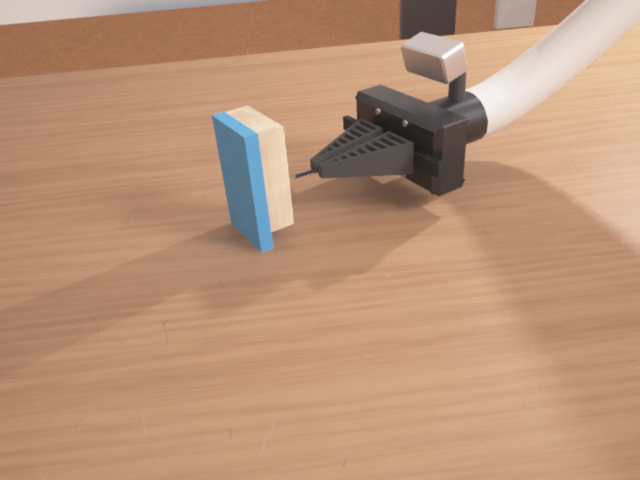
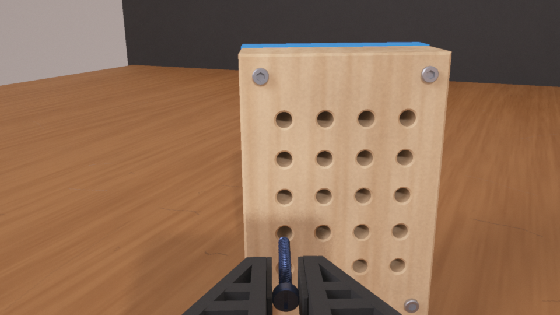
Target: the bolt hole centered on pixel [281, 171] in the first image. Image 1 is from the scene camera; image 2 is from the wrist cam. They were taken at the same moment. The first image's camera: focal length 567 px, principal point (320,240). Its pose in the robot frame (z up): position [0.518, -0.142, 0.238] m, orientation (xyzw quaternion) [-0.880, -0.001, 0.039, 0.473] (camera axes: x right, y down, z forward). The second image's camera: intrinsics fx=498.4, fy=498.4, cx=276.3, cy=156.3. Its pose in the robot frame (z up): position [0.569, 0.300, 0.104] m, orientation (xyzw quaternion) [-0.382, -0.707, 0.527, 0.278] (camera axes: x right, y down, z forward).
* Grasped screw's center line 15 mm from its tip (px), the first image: (312,171)
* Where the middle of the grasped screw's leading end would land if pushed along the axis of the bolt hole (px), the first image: (283,181)
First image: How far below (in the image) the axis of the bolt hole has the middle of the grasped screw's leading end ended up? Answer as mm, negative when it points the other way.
7.2
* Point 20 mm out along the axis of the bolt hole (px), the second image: (287,229)
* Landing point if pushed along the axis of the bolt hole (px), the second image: (282,224)
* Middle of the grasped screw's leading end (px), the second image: (284,241)
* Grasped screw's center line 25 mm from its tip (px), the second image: (285,296)
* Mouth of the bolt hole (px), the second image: (284,197)
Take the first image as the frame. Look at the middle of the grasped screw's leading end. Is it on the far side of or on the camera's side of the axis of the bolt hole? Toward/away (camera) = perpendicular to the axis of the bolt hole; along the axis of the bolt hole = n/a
Far side
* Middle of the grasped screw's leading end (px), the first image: (294,177)
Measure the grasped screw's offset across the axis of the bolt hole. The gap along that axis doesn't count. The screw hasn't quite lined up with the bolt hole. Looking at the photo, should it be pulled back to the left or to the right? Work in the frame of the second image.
It should be pulled back to the right.
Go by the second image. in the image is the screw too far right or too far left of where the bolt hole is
too far left
